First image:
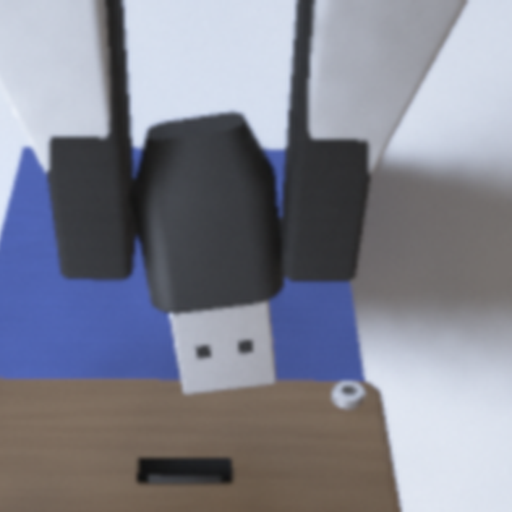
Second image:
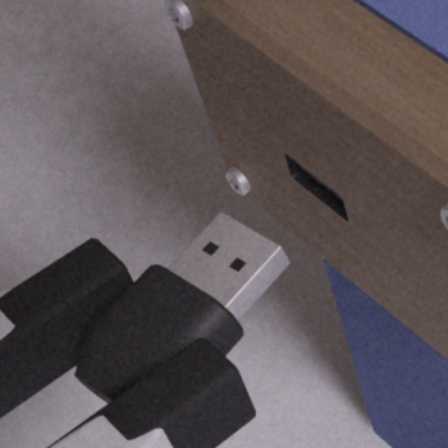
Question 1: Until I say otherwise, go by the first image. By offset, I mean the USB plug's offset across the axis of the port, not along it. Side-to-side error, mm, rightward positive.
5.9 mm

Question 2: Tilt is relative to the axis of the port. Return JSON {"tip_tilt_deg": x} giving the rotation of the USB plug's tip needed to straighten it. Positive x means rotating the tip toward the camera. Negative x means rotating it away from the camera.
{"tip_tilt_deg": -8}

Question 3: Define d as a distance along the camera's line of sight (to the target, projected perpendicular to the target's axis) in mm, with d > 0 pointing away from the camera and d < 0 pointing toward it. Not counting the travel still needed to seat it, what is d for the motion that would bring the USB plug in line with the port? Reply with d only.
-8.2

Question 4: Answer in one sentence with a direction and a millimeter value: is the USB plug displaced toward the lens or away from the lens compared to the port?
It is displaced 8.2 mm away from the lens.

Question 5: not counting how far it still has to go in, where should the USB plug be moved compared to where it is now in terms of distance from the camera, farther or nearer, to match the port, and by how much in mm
nearer, 8.2 mm

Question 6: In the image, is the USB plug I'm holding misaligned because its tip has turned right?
Yes
